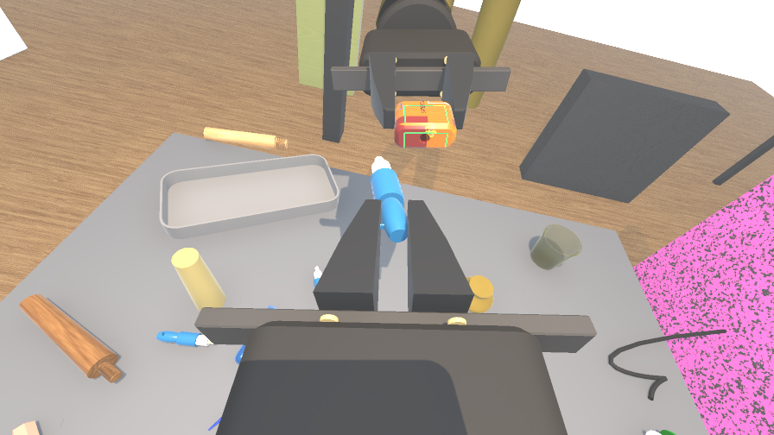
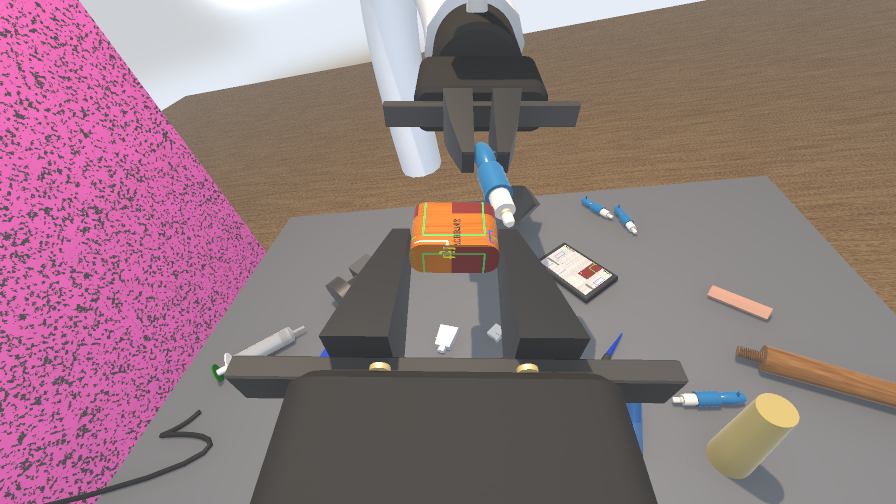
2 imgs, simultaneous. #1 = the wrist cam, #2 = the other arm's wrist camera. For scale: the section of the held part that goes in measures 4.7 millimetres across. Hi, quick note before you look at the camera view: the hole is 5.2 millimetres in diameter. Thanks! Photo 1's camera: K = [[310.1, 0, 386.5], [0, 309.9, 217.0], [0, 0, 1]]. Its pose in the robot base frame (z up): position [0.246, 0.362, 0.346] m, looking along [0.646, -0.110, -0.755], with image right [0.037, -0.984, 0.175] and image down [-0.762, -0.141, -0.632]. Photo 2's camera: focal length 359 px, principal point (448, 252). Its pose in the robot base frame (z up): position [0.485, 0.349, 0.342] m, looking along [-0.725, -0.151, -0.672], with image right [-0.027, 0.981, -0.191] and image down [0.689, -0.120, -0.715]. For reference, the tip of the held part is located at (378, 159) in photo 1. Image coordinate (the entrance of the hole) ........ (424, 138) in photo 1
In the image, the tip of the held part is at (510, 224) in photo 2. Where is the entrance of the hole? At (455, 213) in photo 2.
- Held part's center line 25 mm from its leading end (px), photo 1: (386, 188)
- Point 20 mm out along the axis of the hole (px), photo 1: (427, 163)
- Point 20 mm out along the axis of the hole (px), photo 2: (455, 182)
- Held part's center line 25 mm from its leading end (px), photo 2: (494, 185)
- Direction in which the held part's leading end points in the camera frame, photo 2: [0.17, 0.76, -0.63]
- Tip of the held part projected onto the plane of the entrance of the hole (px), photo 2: (511, 231)
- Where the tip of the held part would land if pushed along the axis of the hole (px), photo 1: (379, 154)

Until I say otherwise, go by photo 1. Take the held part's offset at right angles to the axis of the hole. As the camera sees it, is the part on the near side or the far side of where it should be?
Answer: the far side

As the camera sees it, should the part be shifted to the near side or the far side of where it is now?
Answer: the near side

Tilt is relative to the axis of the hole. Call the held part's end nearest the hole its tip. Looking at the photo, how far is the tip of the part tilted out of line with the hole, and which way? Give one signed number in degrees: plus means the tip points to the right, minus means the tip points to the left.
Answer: -11°

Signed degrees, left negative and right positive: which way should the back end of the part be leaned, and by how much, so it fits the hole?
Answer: -11°

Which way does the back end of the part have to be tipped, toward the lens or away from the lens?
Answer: Away from the lens

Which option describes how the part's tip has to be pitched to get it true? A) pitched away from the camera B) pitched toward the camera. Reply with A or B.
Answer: B

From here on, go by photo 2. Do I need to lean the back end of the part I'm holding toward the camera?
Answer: No.

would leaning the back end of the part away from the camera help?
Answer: yes
